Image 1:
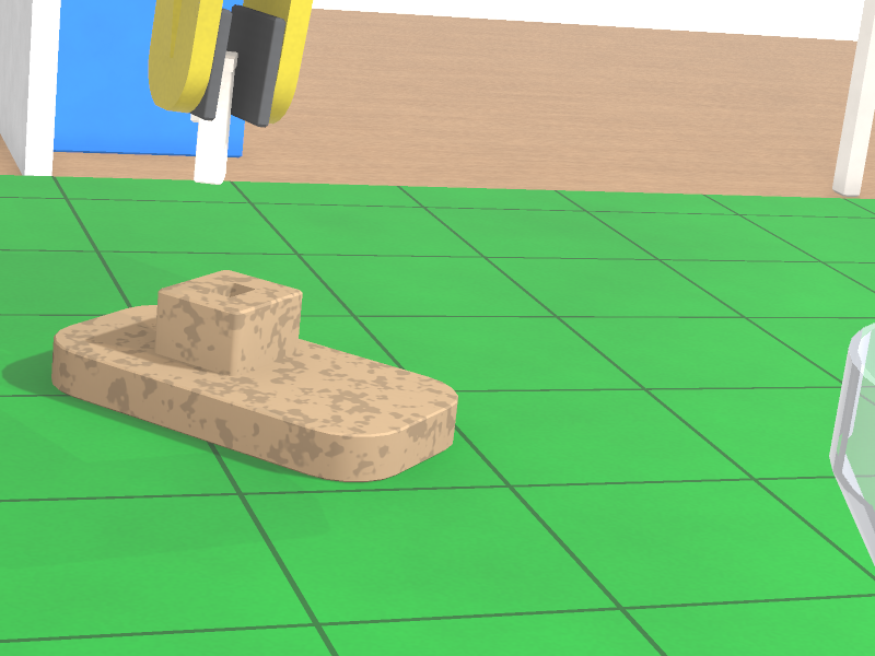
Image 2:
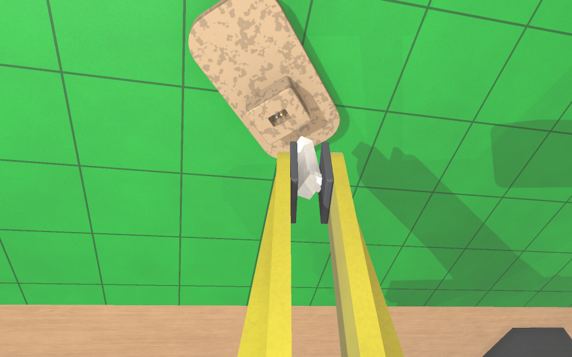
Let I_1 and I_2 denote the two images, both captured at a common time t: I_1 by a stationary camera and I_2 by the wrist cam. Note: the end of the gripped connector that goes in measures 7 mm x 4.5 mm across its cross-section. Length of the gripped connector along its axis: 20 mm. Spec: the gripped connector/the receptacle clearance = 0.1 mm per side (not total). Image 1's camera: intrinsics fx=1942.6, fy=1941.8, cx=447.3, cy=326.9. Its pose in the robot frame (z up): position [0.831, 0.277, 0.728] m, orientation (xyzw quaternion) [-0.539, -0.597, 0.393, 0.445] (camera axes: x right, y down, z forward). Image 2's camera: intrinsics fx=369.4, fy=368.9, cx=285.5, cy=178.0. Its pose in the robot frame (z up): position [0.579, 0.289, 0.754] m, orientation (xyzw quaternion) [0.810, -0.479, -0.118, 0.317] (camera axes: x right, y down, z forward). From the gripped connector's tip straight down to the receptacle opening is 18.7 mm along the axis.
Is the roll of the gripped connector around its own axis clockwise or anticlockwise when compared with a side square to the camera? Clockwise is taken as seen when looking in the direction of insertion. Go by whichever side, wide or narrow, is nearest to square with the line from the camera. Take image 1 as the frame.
clockwise

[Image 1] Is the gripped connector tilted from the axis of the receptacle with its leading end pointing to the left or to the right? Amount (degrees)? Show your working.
Leading end at (209,179)
10 mm back along its center line: (214,117)
If it were straight, that would be at (214,118)
The difference has a component of 0.7 px to the right
At about 6.39 px/mm, that's 0.7 / 6.39 = 0.1 mm
Its tail end leans asin(0.1 / 10) = 1° that way, so its leading end points to the left
Final answer: left, 1°

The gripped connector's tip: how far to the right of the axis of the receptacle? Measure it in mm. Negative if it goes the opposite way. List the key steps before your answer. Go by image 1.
Leading end at (209,179), receptacle at (231,289)
Gap along the axis ≈ 18.7 mm
Pushed straight in, it lands at (201,291)
Its miss has a component of 30.2 px to the left
Scale that way ≈ 6.19 px/mm
Offset = 30.2 / 6.19 = 4.9 mm
Final answer: -4.9

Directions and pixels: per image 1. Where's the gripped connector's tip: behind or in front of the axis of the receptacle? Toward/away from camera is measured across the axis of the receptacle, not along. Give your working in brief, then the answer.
Image 1: leading end at (209,179), receptacle at (231,289)
Image 2: leading end at (301,145), receptacle at (279,118)
Let g be the gap along the axis, d the offset away from image 1's camera, and s the offset to the right in image 1
s ≈ -4.9 mm
In image 1 it looks 17.2 mm out along the axis: 0.96 g + 0.29 d = 17.2
In image 2 it looks 10.1 mm out along the axis: 0.5 g + 0.72 d - 0.48 s = 10.1
Solving: g = 18.6 mm, d = -2.1 mm
Final answer: in front

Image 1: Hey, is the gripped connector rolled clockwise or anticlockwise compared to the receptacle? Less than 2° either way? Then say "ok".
anticlockwise

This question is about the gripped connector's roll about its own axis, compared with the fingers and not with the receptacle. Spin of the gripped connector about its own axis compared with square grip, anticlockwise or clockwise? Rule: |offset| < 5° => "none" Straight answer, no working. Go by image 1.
clockwise
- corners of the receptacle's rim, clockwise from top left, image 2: (267,118), (284,108), (291,118), (274,127)
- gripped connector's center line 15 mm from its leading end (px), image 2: (307,175)
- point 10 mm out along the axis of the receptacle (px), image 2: (282,132)
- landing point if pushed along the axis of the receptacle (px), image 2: (294,117)

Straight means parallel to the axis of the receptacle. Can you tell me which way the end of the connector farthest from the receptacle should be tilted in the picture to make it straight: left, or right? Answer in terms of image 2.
Right

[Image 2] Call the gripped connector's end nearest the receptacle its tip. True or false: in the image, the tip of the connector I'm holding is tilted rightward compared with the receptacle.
True
